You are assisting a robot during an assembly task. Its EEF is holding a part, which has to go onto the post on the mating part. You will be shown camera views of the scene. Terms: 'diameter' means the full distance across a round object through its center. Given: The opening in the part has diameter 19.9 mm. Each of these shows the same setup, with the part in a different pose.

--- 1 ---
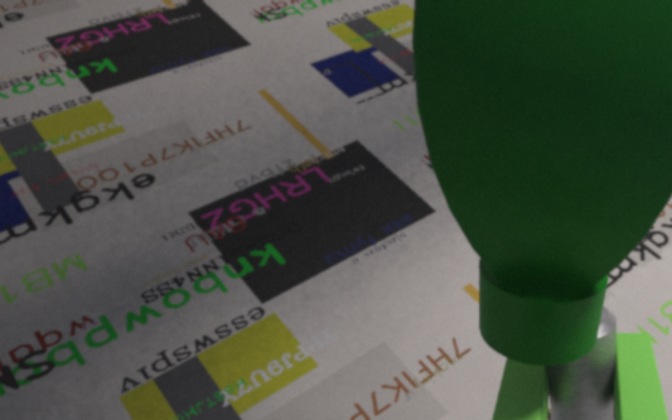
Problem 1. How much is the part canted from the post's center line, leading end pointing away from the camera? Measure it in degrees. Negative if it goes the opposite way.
3
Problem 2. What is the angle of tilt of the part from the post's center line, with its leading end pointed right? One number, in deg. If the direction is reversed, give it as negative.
-8
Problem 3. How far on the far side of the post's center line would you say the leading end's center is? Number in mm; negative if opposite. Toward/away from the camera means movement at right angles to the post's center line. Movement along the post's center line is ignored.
-12
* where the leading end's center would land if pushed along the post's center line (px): [540, 342]

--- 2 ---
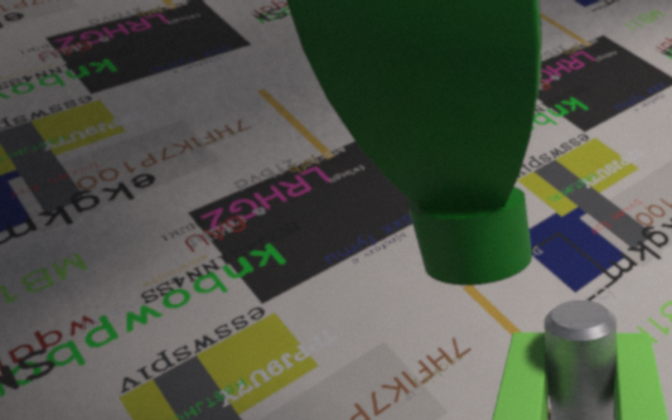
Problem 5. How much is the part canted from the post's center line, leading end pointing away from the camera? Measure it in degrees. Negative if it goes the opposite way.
0
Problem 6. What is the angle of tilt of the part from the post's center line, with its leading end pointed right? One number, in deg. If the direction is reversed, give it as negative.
1
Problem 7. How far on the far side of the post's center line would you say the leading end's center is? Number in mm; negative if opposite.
11
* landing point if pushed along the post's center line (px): [485, 300]

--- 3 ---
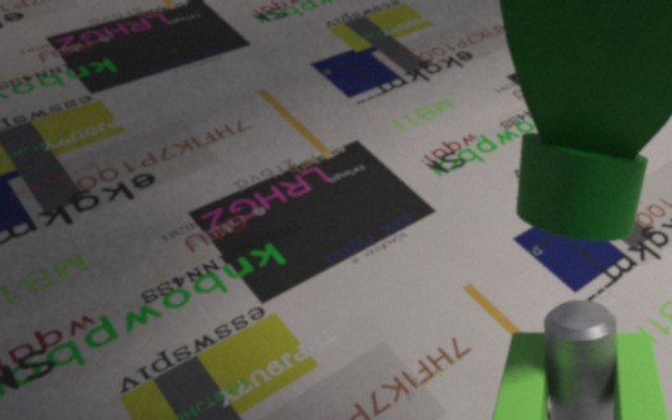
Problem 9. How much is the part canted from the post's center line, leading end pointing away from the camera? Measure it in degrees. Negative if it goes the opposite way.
-4
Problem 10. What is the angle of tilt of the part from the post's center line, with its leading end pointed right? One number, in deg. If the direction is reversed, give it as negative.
-10
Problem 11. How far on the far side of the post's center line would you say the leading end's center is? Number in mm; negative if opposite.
2
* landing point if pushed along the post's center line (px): [577, 310]

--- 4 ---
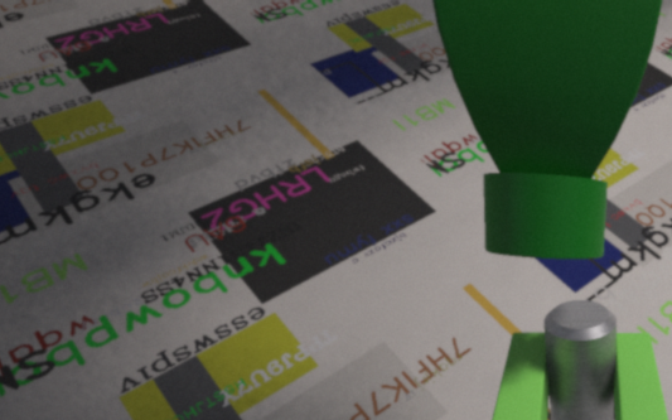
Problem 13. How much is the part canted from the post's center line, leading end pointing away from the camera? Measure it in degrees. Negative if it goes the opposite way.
-18
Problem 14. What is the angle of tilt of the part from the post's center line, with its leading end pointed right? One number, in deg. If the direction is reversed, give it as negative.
-4
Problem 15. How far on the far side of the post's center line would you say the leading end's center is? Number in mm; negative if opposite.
-2
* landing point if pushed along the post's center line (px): [549, 319]

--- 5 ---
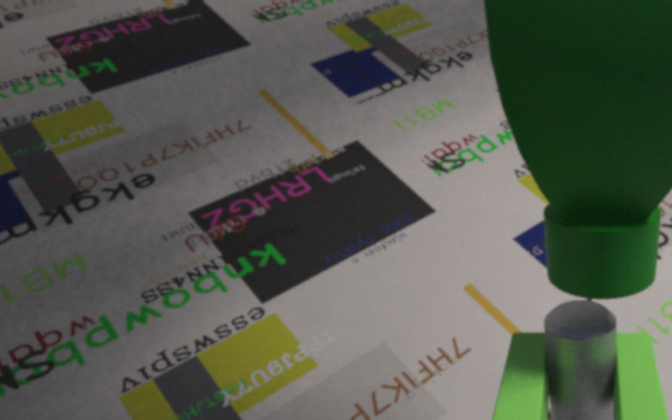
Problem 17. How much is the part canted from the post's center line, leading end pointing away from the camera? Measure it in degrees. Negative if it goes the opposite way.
0
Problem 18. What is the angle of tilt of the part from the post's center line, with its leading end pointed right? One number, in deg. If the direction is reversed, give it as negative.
0
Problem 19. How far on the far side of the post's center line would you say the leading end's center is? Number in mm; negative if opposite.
2
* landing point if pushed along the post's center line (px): [601, 309]

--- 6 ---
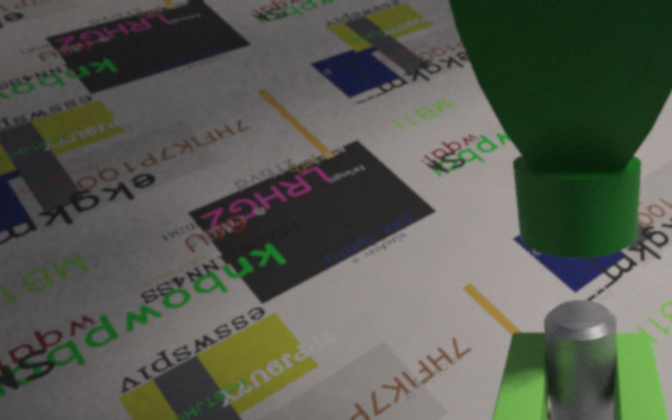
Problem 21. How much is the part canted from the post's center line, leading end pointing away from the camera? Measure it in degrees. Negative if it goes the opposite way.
0
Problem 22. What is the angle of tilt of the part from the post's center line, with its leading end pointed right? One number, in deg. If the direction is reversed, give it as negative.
0
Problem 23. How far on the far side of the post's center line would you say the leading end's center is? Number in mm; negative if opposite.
0
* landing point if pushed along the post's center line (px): [580, 313]

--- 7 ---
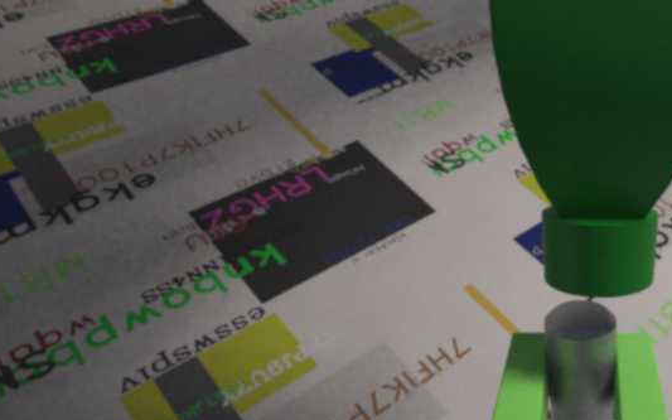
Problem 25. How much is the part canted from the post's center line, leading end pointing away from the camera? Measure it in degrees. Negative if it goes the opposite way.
-7
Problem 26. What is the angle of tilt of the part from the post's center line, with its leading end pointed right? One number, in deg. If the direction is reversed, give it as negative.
-1
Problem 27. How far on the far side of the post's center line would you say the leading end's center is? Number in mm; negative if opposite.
1
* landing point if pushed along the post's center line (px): [598, 311]

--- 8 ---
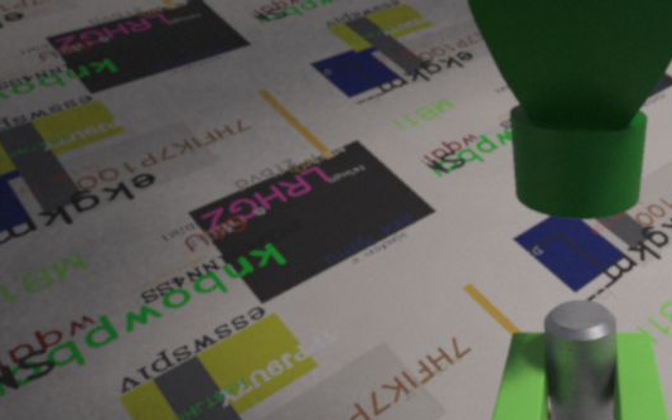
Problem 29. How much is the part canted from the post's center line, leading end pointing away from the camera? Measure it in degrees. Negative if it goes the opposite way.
4
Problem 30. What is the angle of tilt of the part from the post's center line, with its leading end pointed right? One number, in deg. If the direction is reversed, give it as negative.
-2
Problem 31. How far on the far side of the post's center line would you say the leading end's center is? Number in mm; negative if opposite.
0
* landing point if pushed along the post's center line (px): [580, 313]
